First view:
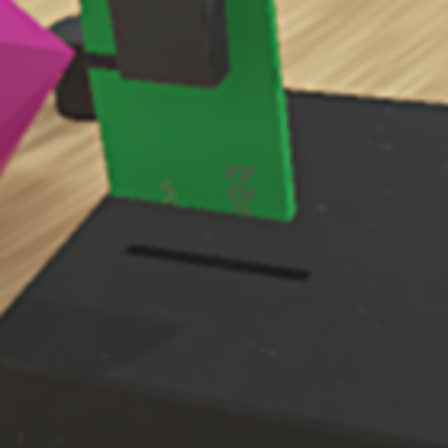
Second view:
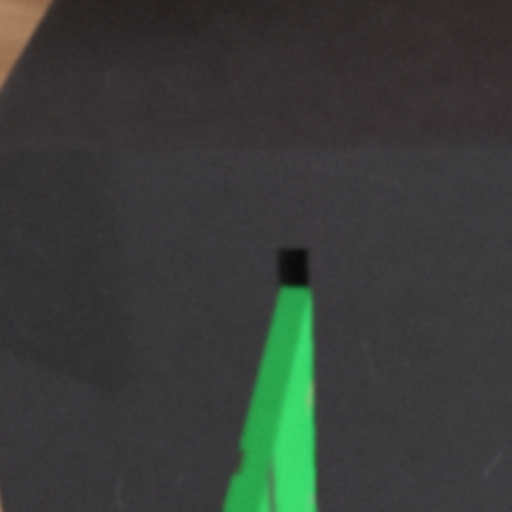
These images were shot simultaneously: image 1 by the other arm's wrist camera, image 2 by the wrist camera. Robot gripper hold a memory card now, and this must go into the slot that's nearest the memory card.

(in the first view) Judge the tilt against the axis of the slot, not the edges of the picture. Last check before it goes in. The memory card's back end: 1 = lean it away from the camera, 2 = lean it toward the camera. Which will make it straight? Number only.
1
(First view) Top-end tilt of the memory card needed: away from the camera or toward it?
The top end needs tilting 4° away from the camera.
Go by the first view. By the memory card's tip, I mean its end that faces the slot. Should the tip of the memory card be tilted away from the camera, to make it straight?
No
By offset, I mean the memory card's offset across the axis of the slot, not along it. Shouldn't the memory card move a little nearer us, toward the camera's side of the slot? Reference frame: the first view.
Yes
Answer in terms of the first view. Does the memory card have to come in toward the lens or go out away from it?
in
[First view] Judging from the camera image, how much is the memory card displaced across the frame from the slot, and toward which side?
1.2 mm toward the left
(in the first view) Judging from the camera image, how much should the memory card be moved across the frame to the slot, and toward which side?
1.2 mm toward the right
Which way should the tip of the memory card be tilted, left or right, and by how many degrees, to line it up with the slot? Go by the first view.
Left, 2 degrees
